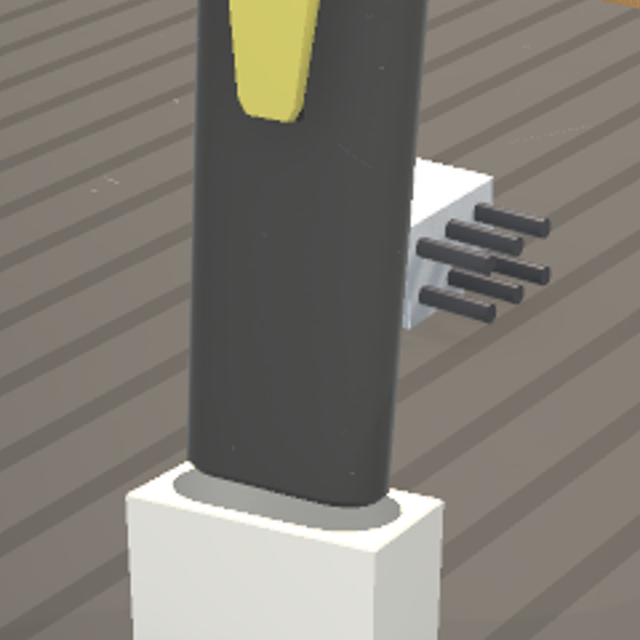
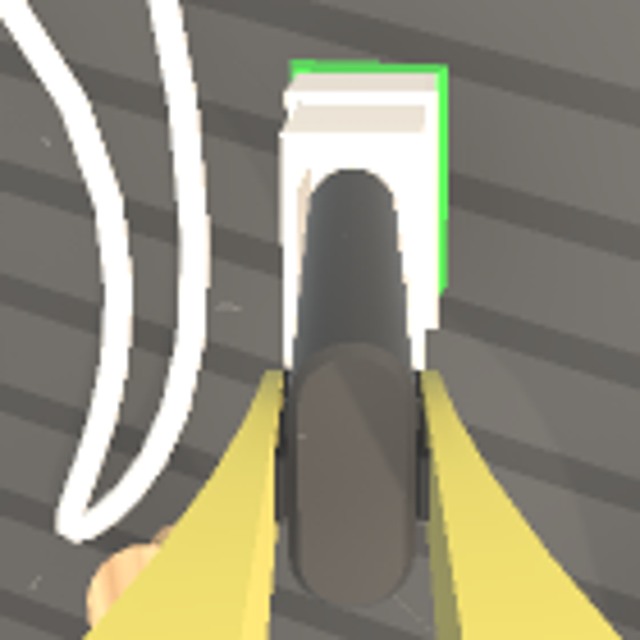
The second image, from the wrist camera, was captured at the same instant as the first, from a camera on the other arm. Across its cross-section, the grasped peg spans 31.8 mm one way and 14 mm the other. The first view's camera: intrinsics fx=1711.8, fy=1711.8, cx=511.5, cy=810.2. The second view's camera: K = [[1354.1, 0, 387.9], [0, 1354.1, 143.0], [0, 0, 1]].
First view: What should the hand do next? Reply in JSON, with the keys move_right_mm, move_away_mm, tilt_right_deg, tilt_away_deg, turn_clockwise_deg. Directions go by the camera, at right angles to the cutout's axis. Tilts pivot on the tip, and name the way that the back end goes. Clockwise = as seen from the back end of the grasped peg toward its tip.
{"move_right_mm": 0.0, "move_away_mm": -0.1, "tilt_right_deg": -3, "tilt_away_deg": -3, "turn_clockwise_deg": -1}
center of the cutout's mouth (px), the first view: [286, 496]
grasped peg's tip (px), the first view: [286, 480]
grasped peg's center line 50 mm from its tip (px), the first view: [305, 118]
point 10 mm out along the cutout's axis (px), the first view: [286, 430]
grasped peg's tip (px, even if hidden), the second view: [352, 261]
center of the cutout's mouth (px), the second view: [352, 257]
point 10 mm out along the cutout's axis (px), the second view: [348, 276]
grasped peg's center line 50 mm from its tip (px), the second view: [352, 393]
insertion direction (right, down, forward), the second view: [0.04, -0.22, 0.98]
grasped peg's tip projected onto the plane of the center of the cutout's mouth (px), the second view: [353, 257]
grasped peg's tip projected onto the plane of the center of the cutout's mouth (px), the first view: [286, 496]

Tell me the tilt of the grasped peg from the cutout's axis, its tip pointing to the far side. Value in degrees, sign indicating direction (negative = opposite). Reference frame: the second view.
-1

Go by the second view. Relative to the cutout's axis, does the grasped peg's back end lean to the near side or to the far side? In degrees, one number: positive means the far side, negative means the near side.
1

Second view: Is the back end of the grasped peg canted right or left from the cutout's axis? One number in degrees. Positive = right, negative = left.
4
